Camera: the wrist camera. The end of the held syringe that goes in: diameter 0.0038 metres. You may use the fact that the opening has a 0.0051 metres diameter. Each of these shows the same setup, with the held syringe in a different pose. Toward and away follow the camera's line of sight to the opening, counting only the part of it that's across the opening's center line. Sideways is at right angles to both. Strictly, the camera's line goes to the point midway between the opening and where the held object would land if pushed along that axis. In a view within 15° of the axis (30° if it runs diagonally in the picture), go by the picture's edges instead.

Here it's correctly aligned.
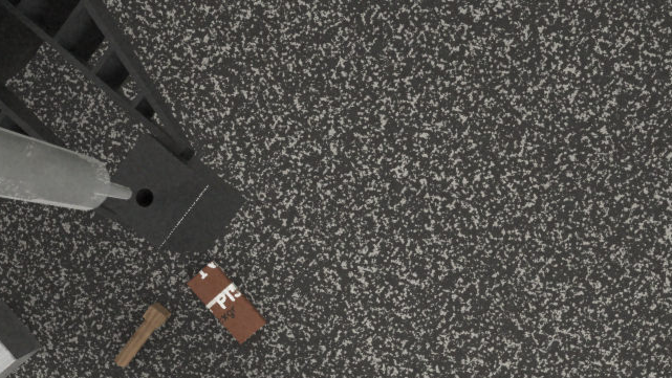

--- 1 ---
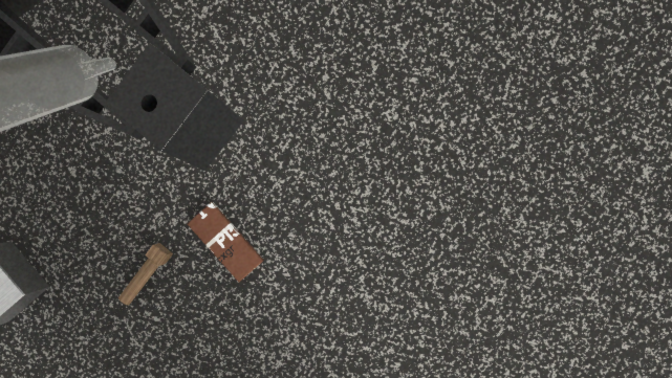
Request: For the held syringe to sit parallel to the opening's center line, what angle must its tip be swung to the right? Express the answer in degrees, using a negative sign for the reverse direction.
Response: 1
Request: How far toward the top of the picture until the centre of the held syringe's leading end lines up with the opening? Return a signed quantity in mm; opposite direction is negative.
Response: -2

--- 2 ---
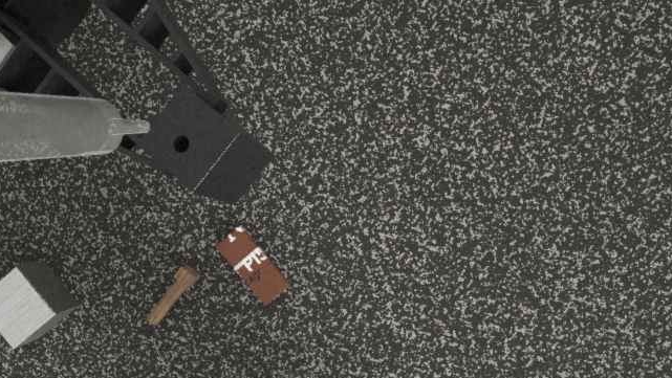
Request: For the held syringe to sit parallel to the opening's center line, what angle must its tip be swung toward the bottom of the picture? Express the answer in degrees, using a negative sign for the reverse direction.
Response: 13
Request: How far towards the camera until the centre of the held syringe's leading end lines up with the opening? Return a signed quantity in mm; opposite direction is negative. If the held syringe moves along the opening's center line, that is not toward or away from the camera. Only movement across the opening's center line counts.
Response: -3
